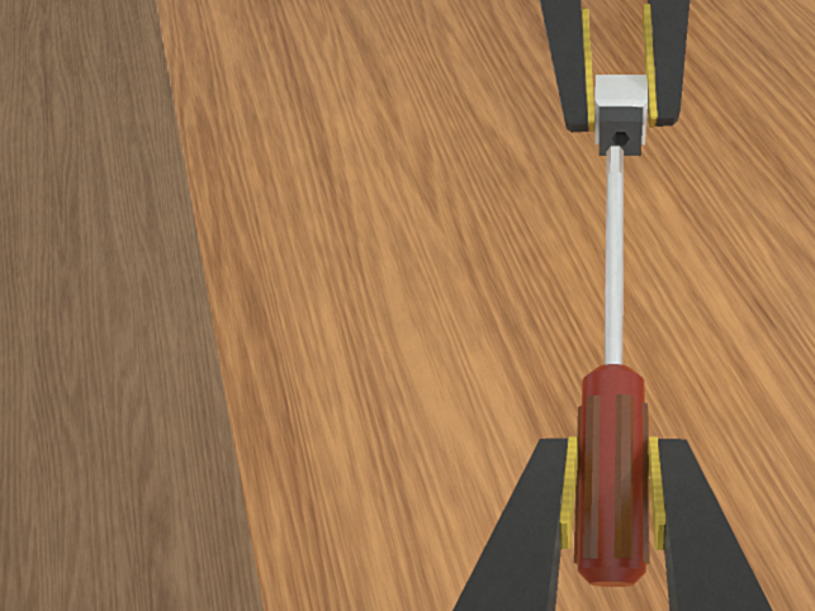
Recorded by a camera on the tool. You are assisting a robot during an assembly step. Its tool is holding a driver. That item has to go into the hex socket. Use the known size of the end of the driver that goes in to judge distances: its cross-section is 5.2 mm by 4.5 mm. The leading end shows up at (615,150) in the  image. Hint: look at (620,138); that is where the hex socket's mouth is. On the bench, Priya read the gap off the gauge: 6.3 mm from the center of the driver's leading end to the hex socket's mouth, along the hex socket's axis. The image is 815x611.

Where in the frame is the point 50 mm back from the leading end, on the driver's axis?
(614,293)
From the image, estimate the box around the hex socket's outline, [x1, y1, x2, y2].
[612, 131, 629, 146]
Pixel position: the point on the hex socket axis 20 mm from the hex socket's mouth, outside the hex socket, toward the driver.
(620,179)
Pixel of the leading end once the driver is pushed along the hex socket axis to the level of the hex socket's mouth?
(615,138)
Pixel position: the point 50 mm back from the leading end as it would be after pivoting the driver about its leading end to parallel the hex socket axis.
(614,264)
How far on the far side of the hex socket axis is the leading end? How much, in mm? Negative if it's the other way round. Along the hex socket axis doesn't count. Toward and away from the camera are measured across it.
-0.2
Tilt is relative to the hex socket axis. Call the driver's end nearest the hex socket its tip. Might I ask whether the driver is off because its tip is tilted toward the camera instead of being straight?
Yes
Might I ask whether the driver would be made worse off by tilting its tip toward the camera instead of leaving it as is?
Yes
